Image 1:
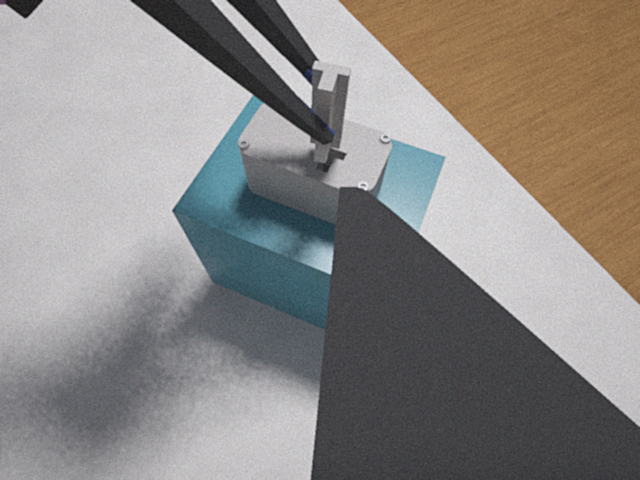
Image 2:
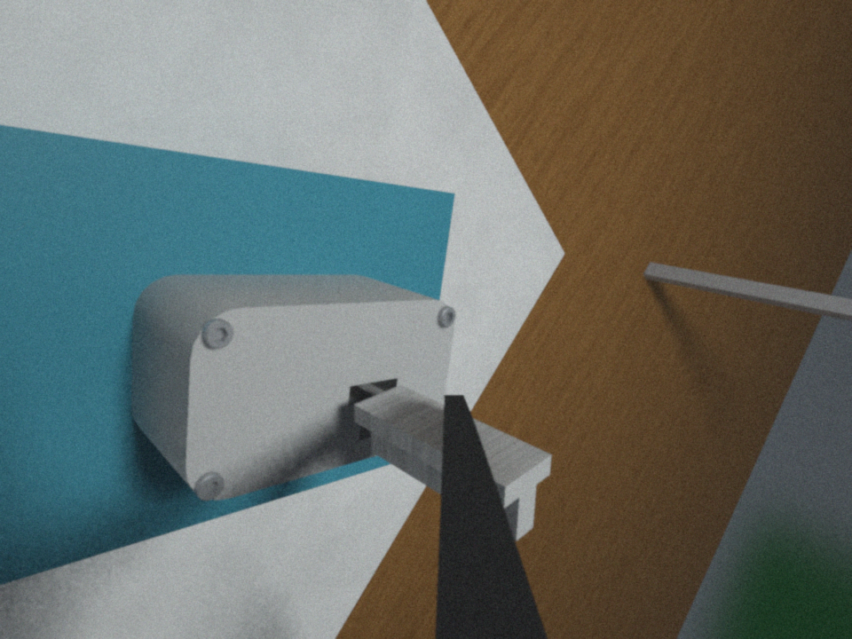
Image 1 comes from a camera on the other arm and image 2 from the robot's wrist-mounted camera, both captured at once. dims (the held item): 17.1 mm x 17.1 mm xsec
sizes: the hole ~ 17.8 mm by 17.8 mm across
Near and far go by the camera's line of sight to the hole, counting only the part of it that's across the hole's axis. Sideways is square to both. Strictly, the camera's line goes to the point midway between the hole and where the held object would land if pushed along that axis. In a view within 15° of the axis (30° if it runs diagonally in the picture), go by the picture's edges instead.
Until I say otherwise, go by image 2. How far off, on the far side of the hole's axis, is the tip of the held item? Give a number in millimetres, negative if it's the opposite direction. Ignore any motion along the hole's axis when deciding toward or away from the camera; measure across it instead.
-2
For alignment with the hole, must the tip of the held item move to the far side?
yes
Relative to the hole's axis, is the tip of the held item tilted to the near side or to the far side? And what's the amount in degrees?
1 deg to the near side
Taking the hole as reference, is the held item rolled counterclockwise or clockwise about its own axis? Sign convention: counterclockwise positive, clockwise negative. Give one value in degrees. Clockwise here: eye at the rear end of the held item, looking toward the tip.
10
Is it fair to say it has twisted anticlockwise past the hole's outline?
Yes
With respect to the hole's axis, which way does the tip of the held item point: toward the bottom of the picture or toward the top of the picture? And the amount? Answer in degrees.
2 deg down
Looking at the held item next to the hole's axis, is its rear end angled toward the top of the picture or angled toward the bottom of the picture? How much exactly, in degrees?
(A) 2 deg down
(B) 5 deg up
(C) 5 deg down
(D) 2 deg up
D
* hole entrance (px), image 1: (327, 159)
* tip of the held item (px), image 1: (323, 150)
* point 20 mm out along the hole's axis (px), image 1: (328, 135)
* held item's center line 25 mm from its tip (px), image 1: (325, 118)
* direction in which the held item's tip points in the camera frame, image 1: [-0.05, 0.47, 0.88]
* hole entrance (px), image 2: (371, 410)
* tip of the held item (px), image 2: (379, 421)
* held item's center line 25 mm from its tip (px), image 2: (443, 456)
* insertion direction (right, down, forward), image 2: [-0.68, -0.25, 0.69]
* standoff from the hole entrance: 7 mm
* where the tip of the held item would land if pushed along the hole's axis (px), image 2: (364, 412)
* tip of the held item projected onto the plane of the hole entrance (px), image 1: (323, 158)
